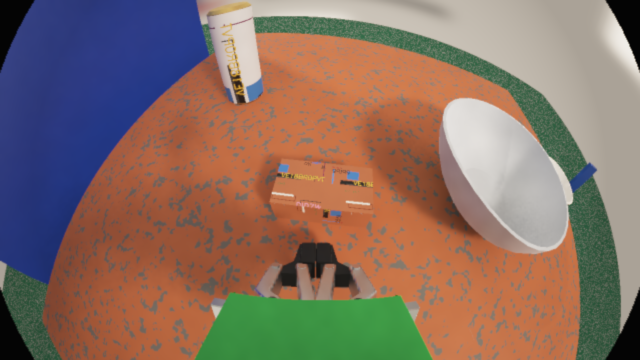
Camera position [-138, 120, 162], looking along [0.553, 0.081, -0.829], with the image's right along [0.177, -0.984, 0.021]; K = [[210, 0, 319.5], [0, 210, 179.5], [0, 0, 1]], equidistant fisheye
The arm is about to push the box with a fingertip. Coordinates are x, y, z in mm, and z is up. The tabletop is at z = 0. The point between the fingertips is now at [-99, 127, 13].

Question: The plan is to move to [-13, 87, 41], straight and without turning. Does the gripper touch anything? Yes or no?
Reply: Yes
